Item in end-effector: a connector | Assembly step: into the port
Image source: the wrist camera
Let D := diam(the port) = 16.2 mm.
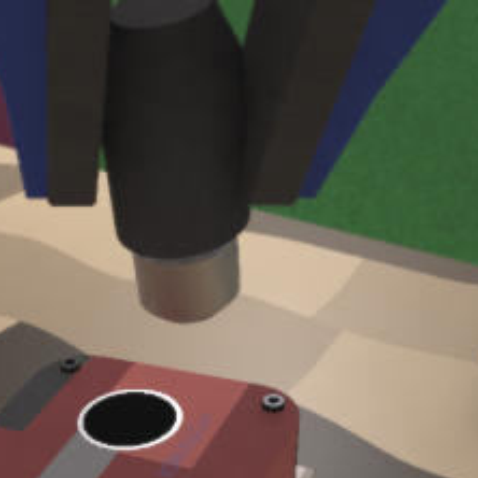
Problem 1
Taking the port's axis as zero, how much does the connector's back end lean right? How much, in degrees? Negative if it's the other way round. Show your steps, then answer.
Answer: Tip at [190, 302]
30 mm back along its center line: [171, 109]
If it were straight, that would be at [185, 96]
The difference has a component of 15.3 px left
At about 7.62 px/mm, that's 15.3 / 7.62 = 2.0 mm
Its back end leans asin(2.0 / 30) = 4° that way, so its tip points right
Final answer: -4
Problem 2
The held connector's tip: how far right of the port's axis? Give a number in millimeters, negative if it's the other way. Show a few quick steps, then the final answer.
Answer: Tip at [190, 302], port at [129, 418]
Gap along the axis ≈ 20.3 mm
Pushed straight in, it lands at [193, 411]
Its miss has a component of 63.9 px right
Scale that way ≈ 5.88 px/mm
Offset = 63.9 / 5.88 = 10.9 mm
Final answer: 10.9
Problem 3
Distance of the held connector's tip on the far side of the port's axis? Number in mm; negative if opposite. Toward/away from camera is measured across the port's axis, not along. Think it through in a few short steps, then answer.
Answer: Tip at [190, 302], port at [129, 418]
Gap along the axis ≈ 20.3 mm
Pushed straight in, it lands at [193, 411]
Its miss has a component of 2.8 px away from the camera
Scale that way ≈ 3.35 px/mm
Offset = 2.8 / 3.35 = 0.8 mm
Final answer: 0.8
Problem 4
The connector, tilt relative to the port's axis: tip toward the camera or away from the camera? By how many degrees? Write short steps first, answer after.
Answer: Tip at [190, 302]
30 mm back along its center line: [171, 109]
If it were straight, that would be at [185, 96]
The difference has a component of 8.8 px toward the camera
At about 2.56 px/mm, that's 8.8 / 2.56 = 3.4 mm
Its back end leans asin(3.4 / 30) = 7° that way, so its tip points away from the camera
Final answer: Away, 7°
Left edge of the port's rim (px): [82, 422]
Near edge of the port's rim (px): [129, 446]
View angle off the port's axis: 55°
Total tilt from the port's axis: 8°
